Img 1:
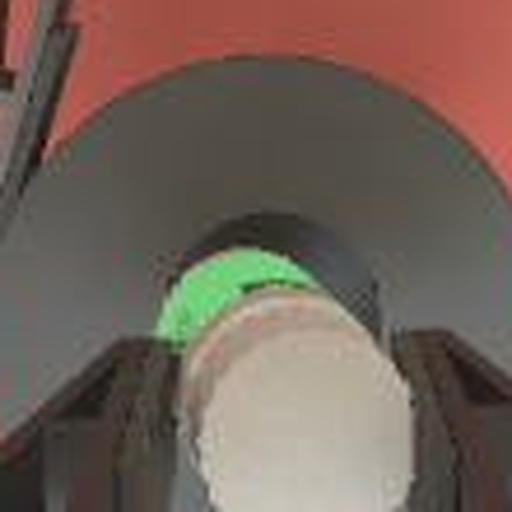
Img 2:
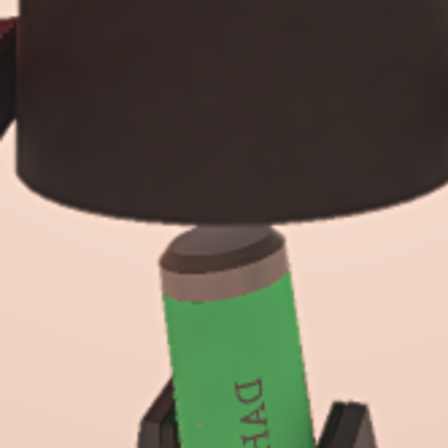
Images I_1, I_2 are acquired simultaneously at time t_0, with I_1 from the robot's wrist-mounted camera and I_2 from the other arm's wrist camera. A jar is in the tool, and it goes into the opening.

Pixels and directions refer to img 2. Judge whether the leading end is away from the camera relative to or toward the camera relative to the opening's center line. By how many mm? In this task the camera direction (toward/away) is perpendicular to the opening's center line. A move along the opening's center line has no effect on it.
0.3 mm away
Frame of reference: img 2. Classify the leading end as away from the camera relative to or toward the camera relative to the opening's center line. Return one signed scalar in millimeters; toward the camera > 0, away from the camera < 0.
-0.3
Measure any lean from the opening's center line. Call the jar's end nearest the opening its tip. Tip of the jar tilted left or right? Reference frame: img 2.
Left
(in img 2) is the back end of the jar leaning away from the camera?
no
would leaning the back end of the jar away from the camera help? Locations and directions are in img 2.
yes
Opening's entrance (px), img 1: (271, 323)
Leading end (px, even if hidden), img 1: (241, 334)
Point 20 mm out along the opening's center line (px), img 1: (271, 354)
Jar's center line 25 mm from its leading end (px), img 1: (269, 378)
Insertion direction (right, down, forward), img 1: [-0.02, 0.06, 1.00]
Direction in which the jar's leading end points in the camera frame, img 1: [-0.15, 0.05, 0.99]
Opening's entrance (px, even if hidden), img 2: (241, 156)
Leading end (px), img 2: (220, 236)
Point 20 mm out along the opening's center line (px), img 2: (243, 286)
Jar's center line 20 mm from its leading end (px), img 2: (238, 368)
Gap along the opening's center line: 12.4 mm
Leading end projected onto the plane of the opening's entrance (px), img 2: (219, 157)
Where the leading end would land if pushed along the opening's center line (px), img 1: (243, 316)
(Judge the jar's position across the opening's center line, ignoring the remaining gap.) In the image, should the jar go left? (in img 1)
No
